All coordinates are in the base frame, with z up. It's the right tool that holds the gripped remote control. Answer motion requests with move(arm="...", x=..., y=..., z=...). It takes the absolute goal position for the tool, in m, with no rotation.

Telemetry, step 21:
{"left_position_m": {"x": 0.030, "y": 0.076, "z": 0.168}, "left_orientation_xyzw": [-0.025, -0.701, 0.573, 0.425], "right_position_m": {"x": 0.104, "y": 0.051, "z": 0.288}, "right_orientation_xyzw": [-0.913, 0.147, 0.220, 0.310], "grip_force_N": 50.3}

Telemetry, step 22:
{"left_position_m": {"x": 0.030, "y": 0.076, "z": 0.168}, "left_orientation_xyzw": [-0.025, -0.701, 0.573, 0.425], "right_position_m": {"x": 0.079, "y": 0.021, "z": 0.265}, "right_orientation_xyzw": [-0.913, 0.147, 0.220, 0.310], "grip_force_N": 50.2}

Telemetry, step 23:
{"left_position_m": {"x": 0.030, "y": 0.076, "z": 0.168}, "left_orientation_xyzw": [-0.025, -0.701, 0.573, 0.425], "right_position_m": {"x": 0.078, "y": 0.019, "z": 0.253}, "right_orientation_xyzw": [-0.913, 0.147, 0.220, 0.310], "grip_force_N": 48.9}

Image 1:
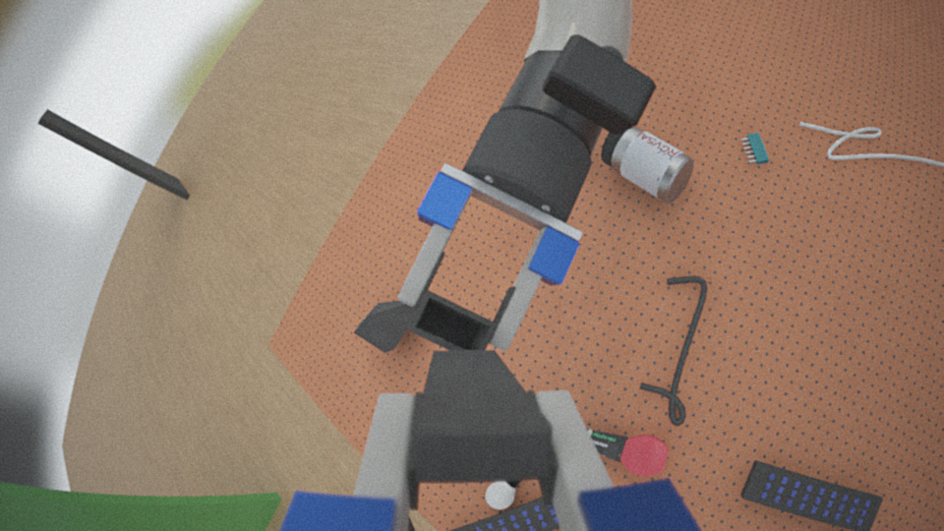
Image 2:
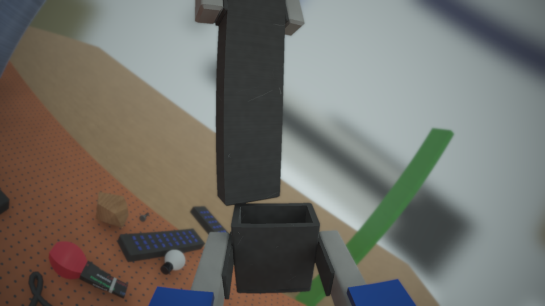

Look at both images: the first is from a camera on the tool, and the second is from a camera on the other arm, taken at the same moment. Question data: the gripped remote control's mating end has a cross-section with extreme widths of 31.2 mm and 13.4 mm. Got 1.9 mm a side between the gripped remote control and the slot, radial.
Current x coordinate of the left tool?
0.030 m
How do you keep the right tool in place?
move(arm="right", x=0.078, y=0.019, z=0.253)
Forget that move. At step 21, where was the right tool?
{"x": 0.104, "y": 0.051, "z": 0.288}
